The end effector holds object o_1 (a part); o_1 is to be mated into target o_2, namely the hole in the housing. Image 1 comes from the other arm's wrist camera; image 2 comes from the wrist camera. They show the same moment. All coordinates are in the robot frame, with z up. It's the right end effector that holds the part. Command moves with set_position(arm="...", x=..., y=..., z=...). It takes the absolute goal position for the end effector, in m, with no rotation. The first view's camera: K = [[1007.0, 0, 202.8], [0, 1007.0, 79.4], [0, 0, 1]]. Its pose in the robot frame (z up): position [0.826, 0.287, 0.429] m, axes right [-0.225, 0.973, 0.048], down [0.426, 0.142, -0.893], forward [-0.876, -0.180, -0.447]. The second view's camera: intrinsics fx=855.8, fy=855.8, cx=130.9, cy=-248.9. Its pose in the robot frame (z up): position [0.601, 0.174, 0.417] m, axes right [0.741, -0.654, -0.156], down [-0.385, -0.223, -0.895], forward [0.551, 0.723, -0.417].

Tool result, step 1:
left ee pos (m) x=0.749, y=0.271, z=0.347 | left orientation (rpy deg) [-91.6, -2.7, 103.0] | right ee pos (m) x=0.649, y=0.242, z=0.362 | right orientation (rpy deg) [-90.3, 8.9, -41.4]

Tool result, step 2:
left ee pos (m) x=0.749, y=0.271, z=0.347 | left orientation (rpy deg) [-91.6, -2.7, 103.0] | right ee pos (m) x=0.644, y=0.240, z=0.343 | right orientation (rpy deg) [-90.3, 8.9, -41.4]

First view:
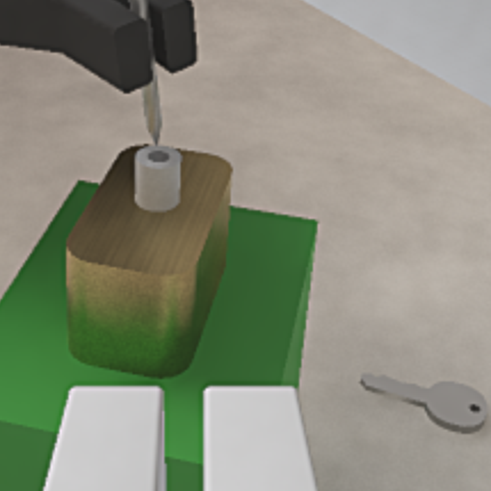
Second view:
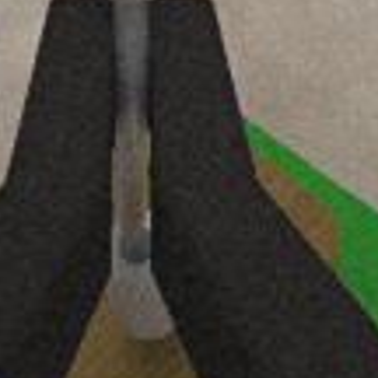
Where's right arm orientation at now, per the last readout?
[-90.3, 8.9, -41.4]

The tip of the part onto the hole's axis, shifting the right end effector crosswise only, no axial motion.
set_position(arm="right", x=0.645, y=0.241, z=0.343)
